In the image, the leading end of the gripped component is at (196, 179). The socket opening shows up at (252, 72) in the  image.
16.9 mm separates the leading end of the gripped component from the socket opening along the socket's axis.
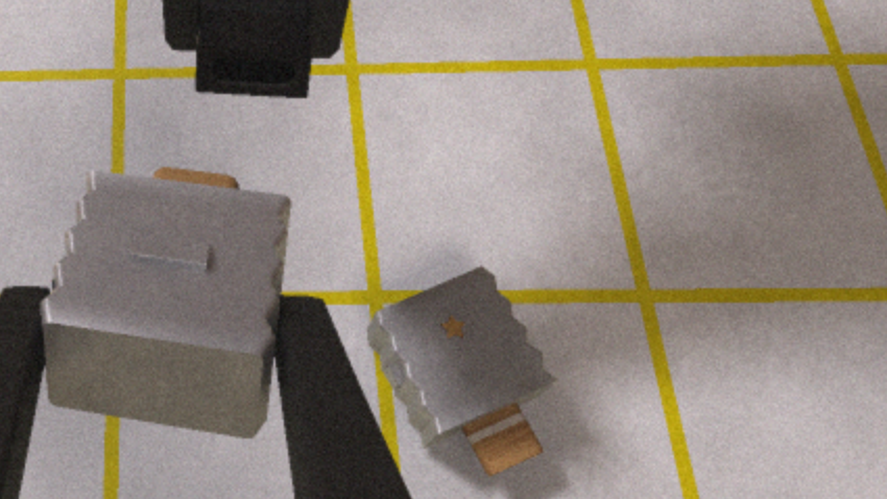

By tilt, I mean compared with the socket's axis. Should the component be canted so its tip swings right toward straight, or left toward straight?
Left
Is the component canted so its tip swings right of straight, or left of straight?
Right
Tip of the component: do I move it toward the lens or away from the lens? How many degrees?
Away from the lens, 3°
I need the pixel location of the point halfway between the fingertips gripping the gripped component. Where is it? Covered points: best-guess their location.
(161, 312)
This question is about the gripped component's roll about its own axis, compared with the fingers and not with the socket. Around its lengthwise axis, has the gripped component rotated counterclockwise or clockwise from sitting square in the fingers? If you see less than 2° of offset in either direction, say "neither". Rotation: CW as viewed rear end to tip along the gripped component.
neither
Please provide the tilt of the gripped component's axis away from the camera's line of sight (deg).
42°
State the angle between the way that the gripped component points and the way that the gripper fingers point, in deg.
18°
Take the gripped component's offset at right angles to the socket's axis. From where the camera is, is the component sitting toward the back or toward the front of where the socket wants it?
back
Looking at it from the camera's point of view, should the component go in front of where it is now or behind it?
front
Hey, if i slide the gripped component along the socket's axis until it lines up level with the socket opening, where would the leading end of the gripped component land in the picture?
(202, 105)
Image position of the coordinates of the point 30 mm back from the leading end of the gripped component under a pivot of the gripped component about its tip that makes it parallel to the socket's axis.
(182, 357)
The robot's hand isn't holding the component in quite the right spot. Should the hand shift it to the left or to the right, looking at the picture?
It should shift it to the right.
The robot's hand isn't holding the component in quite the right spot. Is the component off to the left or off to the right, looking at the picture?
It's off to the left.
